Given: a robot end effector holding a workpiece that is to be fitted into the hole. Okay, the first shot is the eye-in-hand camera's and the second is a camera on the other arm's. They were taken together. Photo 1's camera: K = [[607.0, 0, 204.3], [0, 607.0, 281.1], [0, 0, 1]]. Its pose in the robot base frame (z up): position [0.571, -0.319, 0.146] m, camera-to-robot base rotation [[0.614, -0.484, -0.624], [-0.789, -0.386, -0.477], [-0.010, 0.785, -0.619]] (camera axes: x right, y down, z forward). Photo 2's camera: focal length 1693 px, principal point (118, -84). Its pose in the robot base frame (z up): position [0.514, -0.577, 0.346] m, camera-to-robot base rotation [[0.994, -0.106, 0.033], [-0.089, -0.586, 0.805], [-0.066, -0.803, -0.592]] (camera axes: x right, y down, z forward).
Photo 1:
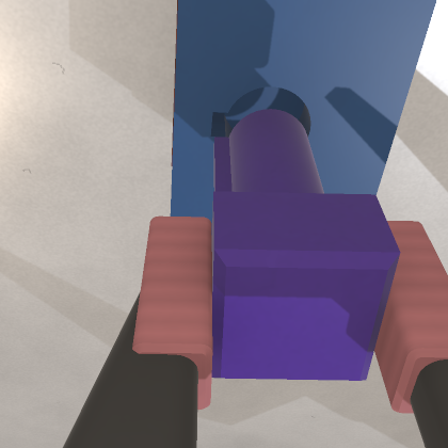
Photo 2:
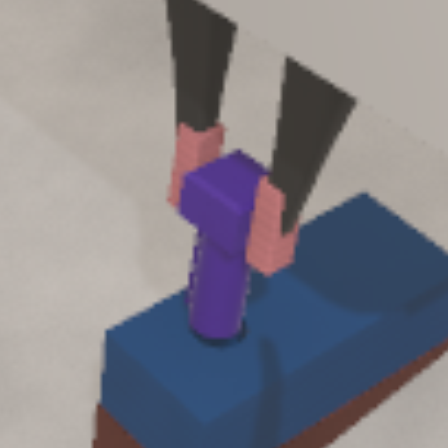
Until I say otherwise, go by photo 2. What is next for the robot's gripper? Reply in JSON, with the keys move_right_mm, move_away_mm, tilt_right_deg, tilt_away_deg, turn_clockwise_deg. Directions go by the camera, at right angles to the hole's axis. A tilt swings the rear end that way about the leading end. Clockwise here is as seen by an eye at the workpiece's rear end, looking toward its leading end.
{"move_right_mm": 1.0, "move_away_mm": 1.0, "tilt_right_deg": -2, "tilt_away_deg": -4, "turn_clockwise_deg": 3}
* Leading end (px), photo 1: (267, 147)
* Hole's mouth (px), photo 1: (267, 127)
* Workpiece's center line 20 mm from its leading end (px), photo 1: (281, 232)
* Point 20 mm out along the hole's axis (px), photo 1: (281, 218)
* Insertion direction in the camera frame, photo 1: [0.00, -0.68, 0.74]
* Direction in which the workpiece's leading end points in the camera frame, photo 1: [0.01, -0.62, 0.79]
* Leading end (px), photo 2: (214, 320)
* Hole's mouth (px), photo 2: (218, 327)
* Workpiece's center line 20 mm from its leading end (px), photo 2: (228, 239)
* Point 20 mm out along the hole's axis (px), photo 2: (227, 251)
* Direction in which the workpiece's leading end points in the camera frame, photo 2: [-0.11, 0.88, 0.46]
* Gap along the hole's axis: 2.7 mm
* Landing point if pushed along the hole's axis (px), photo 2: (213, 330)
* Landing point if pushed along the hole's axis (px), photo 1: (265, 137)
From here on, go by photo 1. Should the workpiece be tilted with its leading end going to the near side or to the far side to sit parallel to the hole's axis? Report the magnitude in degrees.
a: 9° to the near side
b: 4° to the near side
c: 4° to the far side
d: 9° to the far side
b
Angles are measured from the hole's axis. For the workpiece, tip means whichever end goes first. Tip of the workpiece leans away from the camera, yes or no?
Yes
